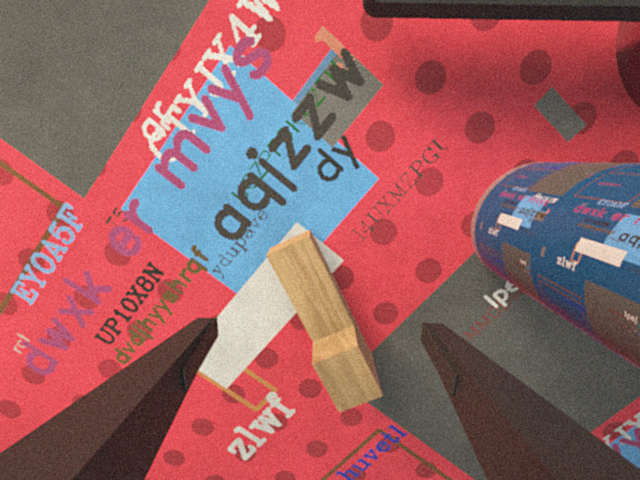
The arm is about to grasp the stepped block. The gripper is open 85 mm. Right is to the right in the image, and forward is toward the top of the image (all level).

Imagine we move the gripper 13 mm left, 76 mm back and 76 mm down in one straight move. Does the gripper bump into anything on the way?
Yes.
